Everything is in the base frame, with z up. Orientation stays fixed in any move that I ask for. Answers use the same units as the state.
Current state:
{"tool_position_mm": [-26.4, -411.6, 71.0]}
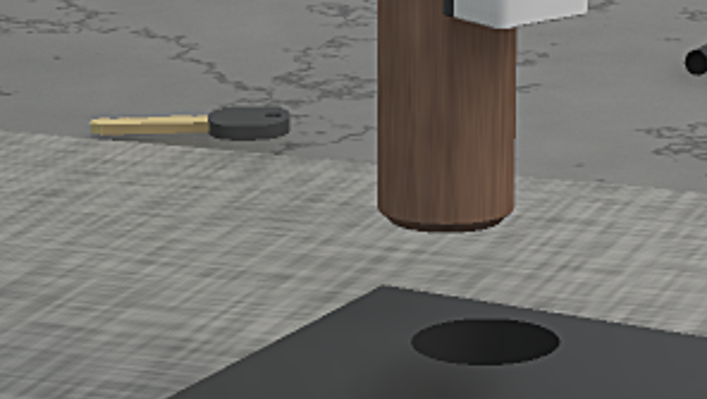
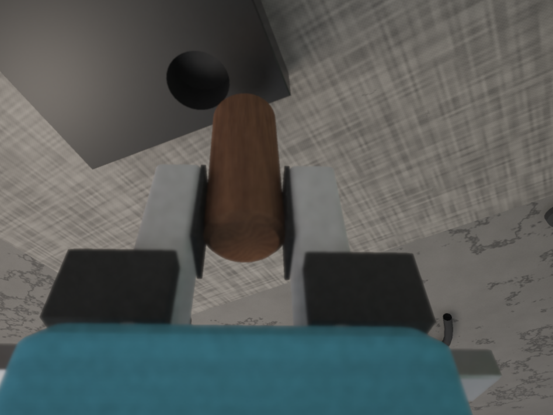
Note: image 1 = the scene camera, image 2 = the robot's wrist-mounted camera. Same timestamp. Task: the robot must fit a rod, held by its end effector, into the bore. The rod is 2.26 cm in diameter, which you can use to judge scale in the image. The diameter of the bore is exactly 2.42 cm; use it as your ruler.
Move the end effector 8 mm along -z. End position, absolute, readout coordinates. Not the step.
[-26.4, -411.6, 63.0]
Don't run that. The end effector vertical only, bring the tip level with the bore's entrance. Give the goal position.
[-26.4, -411.6, 55.6]
